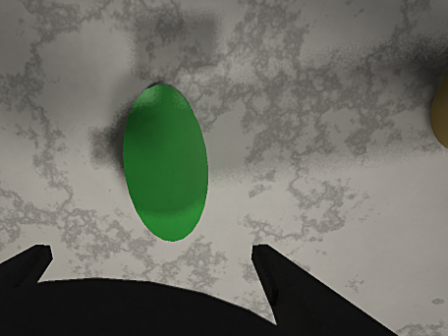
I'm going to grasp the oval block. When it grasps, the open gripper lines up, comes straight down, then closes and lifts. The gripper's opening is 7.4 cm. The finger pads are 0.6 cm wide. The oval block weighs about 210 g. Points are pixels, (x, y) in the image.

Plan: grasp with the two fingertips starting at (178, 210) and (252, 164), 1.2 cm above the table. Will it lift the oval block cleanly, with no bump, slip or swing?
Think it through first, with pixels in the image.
Way in: a finger hits the oval block at (177, 226).
Answer: No
